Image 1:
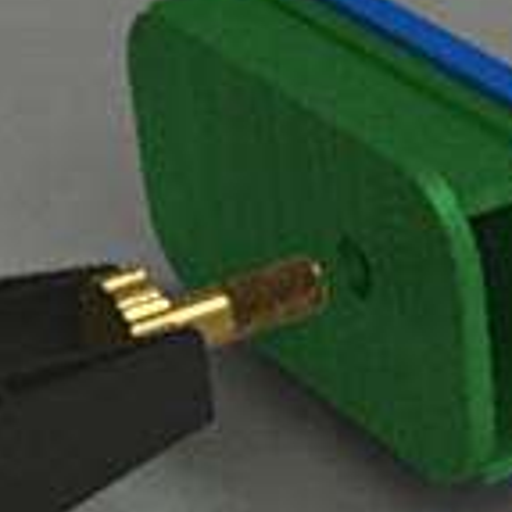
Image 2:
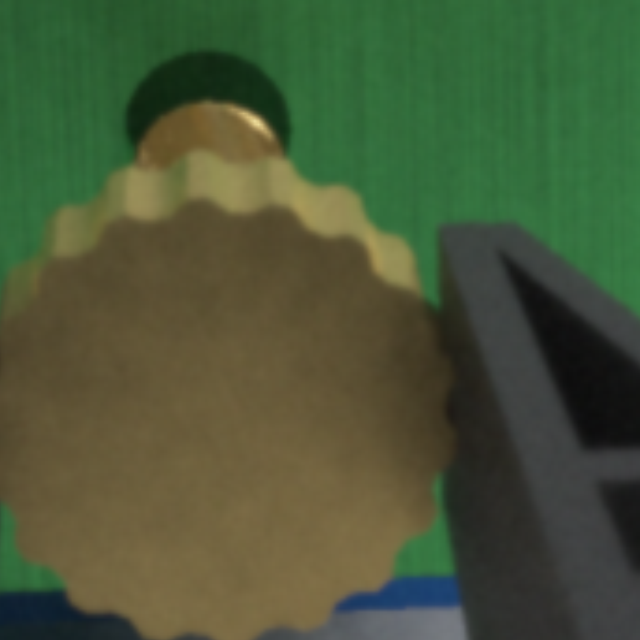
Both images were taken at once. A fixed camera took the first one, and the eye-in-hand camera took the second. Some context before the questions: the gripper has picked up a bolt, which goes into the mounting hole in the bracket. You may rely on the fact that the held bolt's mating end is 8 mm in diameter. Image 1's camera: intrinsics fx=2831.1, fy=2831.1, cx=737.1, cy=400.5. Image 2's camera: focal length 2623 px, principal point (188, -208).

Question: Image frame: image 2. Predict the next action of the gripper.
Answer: It's lined up and straight, so push it straight in.
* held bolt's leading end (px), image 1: (312, 283)
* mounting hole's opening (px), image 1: (354, 268)
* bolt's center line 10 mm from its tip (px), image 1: (246, 305)
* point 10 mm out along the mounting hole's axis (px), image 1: (289, 290)
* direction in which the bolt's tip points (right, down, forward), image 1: [0.79, -0.32, 0.51]
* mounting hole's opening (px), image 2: (206, 131)
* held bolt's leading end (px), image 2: (208, 174)
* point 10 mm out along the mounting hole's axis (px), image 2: (210, 197)
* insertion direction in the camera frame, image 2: [-0.01, -0.20, 0.98]
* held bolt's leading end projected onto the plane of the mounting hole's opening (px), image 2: (206, 131)
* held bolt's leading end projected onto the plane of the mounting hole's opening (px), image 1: (354, 268)
